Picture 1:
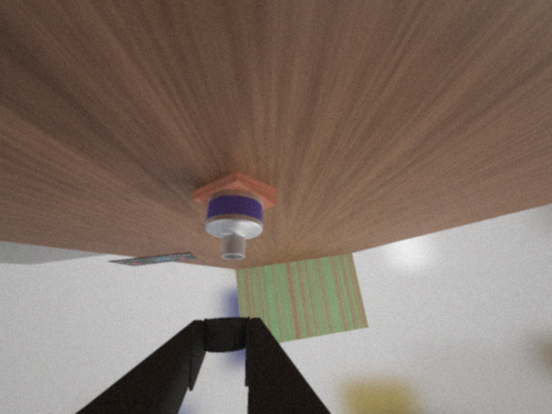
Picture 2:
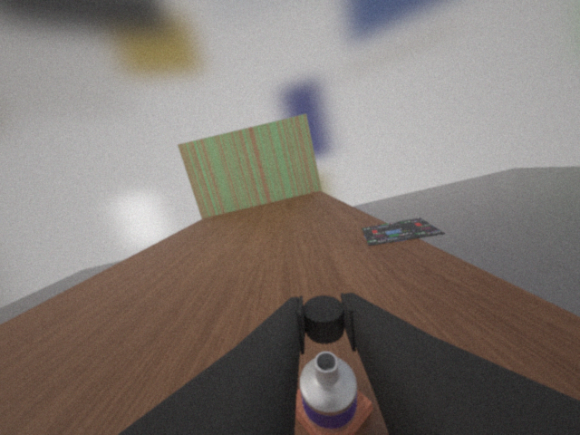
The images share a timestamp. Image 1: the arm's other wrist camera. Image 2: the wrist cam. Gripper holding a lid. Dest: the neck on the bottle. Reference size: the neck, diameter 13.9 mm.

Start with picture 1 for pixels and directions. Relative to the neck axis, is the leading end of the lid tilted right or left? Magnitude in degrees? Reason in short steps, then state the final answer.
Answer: Leading end at [227, 318]
10 mm back along its center line: [225, 341]
If it were straight, that would be at [225, 341]
The difference has a component of 0.0 px right
At about 2.14 px/mm, that's 0.0 / 2.14 = 0.0 mm
Its tail end leans asin(0.0 / 10) = 0° that way
So: 0 degrees

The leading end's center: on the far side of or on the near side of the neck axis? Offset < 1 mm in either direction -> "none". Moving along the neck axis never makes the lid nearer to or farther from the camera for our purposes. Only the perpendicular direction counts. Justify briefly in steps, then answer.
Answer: Picture 1: leading end at [227, 318], neck at [232, 256]
Picture 2: leading end at [324, 328], neck at [326, 361]
Let g be the gap along the axis, d the offset away from picture 1's camera, and s the offset to the right in picture 1
s ≈ -1.0 mm
In picture 1 it looks 30.2 mm out along the axis: 0.97 g + 0.23 d = 30.2
In picture 2 it looks 14.5 mm out along the axis: 0.61 g + 0.79 d + 0.05 s = 14.5
Solving: g = 32.8 mm, d = -6.9 mm
So: Near side

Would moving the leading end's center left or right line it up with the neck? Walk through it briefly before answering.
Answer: Leading end at [227, 318], neck at [232, 256]
Gap along the axis ≈ 32.6 mm
Pushed straight on, it lands at [231, 254]
Its miss has a component of 1.8 px left
Scale that way ≈ 1.78 px/mm
Offset = 1.8 / 1.78 = 1.0 mm
So: Right
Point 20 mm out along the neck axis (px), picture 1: [230, 292]
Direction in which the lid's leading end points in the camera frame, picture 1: [-0.02, -0.93, 0.37]
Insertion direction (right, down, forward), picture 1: [-0.03, -0.91, 0.42]
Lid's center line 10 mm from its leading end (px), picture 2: [323, 312]
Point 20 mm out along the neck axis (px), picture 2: [324, 336]
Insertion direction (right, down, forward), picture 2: [0.10, 0.93, 0.36]
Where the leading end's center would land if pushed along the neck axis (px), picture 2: [328, 372]

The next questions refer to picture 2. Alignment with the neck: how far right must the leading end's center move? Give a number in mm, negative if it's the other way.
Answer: -0.6
